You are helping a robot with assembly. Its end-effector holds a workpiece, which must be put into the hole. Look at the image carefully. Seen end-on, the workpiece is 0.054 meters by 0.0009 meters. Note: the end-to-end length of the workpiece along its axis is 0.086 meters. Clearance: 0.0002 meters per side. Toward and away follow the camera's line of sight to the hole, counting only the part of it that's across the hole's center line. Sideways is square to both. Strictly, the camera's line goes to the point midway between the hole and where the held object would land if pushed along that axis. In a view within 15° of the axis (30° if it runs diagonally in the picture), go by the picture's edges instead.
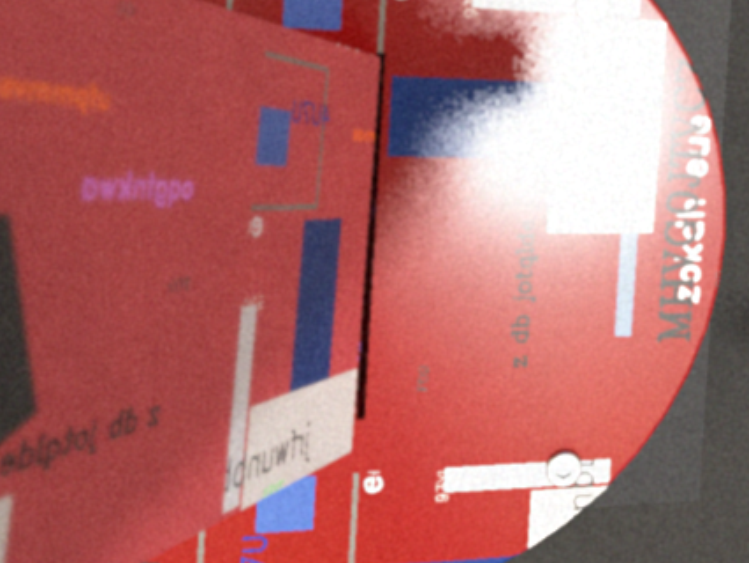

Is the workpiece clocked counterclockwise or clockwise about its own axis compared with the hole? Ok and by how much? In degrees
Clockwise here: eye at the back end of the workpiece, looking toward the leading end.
Counterclockwise, 2°
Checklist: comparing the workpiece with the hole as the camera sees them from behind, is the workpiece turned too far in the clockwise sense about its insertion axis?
No
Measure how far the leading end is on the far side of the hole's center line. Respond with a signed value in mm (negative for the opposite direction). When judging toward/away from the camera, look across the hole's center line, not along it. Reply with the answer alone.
-0.1
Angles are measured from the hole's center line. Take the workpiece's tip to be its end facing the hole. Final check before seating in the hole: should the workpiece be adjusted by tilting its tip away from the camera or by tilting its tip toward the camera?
It should be adjusted by tilting its tip 3° toward the camera.
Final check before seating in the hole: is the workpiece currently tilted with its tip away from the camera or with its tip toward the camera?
It is tilted with its tip 3° away from the camera.
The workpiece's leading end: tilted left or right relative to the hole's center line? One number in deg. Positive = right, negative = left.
19
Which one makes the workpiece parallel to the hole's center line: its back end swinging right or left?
Right
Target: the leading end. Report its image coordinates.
(363, 248)
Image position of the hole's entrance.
(370, 236)
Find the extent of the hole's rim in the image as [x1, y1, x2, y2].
[355, 59, 385, 412]
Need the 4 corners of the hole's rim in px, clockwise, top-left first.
(375, 59), (385, 59), (365, 412), (355, 412)
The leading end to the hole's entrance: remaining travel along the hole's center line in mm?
6.8 mm
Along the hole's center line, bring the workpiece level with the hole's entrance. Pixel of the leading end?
(370, 236)
